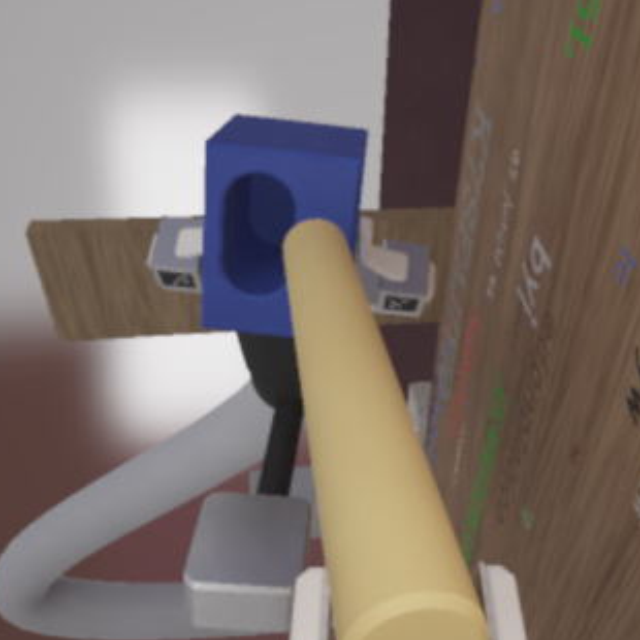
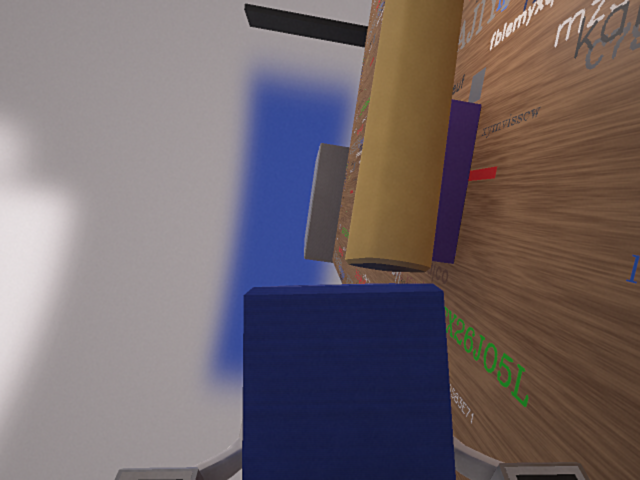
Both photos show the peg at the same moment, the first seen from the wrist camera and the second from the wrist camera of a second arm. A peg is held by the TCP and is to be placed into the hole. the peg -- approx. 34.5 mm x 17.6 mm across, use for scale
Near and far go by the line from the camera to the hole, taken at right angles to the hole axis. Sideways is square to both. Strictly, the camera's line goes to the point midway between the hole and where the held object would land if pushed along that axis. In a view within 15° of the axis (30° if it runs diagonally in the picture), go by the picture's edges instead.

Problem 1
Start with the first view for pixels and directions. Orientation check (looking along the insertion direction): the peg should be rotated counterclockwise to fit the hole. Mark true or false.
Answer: False
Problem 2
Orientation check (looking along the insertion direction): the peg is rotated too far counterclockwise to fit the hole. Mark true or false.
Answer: True
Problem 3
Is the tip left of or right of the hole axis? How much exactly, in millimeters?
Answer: right, 19.9 mm
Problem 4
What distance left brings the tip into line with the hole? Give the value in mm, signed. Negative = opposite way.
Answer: 19.9
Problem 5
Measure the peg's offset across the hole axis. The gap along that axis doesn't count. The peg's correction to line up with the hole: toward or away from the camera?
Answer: Toward
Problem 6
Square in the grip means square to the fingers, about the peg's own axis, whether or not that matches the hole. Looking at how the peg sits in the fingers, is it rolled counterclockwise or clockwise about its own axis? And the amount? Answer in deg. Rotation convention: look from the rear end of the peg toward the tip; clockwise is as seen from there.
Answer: counterclockwise, 7.2 deg
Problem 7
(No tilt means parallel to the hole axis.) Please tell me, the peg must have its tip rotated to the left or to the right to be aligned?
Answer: To the right.
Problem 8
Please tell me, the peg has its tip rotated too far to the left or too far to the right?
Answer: Too far to the left.
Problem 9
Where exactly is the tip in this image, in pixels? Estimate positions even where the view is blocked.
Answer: (320, 275)
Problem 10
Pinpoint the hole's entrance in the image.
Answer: (257, 238)
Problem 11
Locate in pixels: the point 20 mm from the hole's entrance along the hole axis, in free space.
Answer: (244, 264)
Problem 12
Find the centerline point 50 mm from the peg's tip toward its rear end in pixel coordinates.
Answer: (342, 367)
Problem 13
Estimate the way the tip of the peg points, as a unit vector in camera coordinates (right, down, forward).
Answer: [-0.17, -0.41, 0.89]
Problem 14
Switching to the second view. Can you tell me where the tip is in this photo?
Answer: (382, 267)
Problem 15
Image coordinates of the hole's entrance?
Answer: (319, 285)
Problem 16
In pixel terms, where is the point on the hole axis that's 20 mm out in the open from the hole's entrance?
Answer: (318, 221)
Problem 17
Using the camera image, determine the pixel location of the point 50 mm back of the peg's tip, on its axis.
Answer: (405, 107)
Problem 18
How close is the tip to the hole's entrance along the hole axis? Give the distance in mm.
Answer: 4.6 mm
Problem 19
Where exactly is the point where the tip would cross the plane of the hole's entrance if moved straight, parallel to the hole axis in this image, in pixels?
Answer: (383, 283)
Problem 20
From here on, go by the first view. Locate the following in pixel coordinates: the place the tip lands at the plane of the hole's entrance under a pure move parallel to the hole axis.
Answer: (321, 269)
